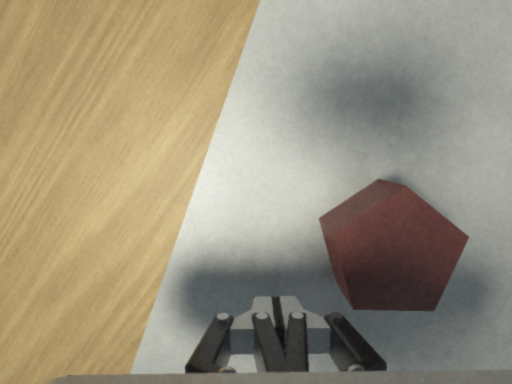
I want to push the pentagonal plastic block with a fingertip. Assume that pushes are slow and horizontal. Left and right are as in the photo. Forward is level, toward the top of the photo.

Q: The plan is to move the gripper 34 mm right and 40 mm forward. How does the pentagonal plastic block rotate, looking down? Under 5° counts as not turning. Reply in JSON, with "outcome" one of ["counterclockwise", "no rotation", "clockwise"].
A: {"outcome": "clockwise"}

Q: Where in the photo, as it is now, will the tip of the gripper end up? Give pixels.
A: [352, 222]

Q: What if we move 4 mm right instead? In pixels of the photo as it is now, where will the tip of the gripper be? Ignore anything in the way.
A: [284, 307]
